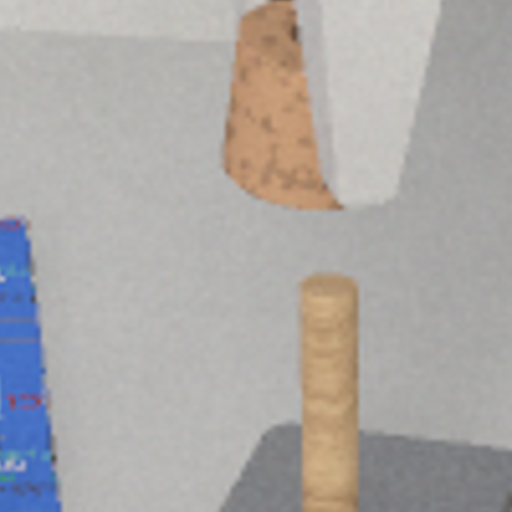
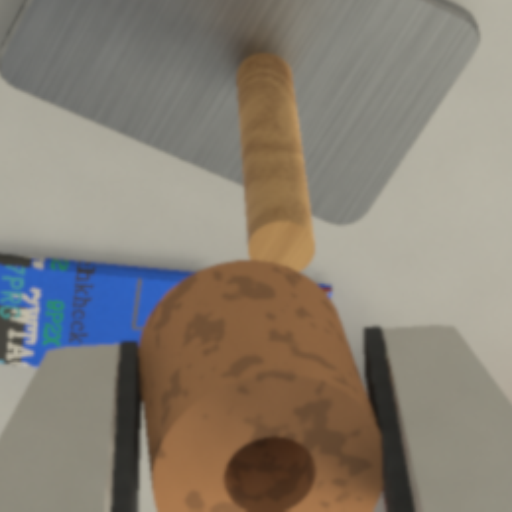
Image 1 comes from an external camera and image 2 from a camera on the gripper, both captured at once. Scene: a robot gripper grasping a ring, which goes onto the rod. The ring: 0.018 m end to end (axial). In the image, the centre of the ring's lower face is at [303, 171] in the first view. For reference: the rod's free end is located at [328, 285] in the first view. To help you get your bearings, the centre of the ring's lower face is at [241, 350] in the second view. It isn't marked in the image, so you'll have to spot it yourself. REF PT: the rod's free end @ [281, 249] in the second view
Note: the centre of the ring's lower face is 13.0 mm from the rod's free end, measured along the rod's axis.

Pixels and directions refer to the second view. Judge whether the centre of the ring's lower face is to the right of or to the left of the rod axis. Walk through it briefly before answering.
Leading end at [241, 350], rod at [281, 249]
Gap along the axis ≈ 13.0 mm
Pushed straight on, it lands at [236, 264]
Its miss has a component of 46.3 px left
Scale that way ≈ 9.8 px/mm
Offset = 46.3 / 9.8 = 4.7 mm
=> Left

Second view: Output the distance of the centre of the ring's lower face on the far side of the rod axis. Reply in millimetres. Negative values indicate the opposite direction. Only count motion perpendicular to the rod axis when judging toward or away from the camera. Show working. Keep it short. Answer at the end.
The second view: leading end at [241, 350], rod at [281, 249]
The first view: leading end at [303, 171], rod at [328, 285]
Let g be the gap along the axis, d the offset away from the second view's camera, and s the offset to the right in the second view
s ≈ -4.7 mm
In the second view it looks 8.9 mm out along the axis: 0.6 g + 0.8 d + 0.02 s = 8.9
In the first view it looks 13.5 mm out along the axis: 0.9 g - 0.13 d - 0.41 s = 13.5
Solving: g = 13.1 mm, d = 1.4 mm
=> 1.4

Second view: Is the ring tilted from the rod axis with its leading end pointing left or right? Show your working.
Leading end at [241, 350]
10 mm back along its center line: [256, 415]
If it were straight, that would be at [245, 426]
The difference has a component of 11.6 px right
At about 11.35 px/mm, that's 11.6 / 11.35 = 1.0 mm
Its back end leans asin(1.0 / 10) = 6° that way, so its leading end points left
=> Left

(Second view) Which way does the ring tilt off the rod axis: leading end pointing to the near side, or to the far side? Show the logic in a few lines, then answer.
If it were straight, the ring would be seen about 40° from end-on
It's seen about 35° from end-on
Its back end leans 40 - 35 = 5° to the near side, so its leading end points to the far side
=> Far side
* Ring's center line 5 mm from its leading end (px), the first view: [308, 134]
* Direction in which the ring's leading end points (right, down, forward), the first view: [-0.08, 0.91, 0.42]
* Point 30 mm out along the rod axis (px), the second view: [304, 469]
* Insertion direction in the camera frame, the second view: [-0.01, -0.41, 0.91]
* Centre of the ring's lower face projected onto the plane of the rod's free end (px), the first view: [304, 271]

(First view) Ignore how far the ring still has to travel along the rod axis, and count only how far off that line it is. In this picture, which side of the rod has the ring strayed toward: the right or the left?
It has strayed toward the left.

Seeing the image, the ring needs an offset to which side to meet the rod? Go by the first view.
The right
